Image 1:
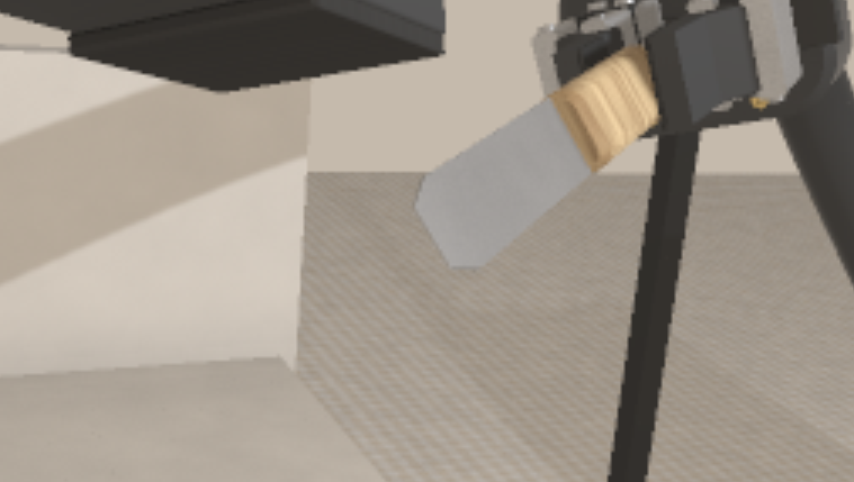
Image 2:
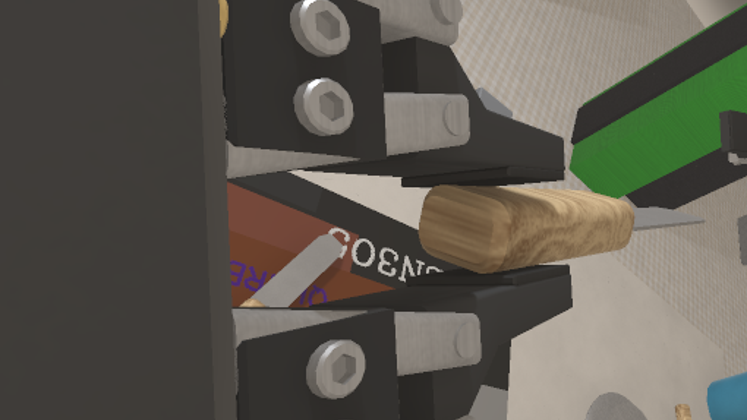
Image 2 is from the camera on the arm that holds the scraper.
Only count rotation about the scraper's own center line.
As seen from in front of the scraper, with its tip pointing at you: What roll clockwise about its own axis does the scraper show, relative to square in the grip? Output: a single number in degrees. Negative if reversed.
-17.6
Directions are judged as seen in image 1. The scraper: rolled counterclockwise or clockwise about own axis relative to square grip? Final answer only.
counterclockwise
